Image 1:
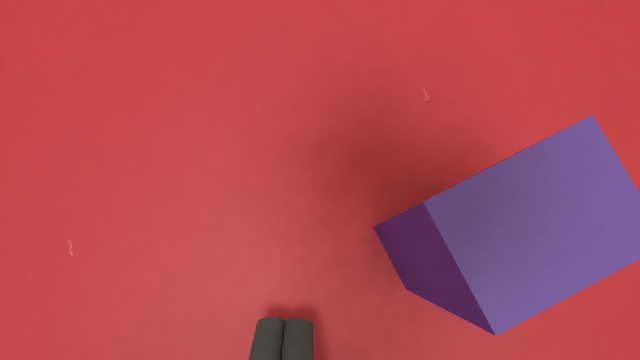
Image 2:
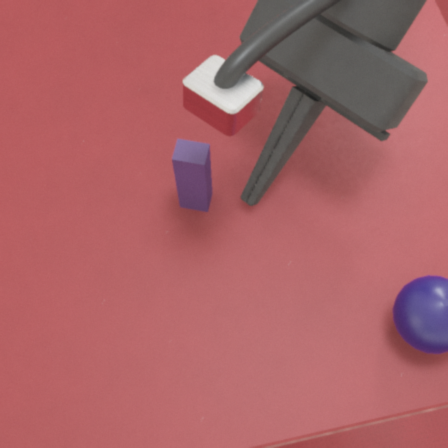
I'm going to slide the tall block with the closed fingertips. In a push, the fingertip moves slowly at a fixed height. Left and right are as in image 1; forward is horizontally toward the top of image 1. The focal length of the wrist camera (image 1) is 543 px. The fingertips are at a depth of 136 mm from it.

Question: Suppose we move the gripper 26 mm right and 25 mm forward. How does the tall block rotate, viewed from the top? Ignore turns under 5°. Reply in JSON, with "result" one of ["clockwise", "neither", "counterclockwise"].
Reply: {"result": "clockwise"}
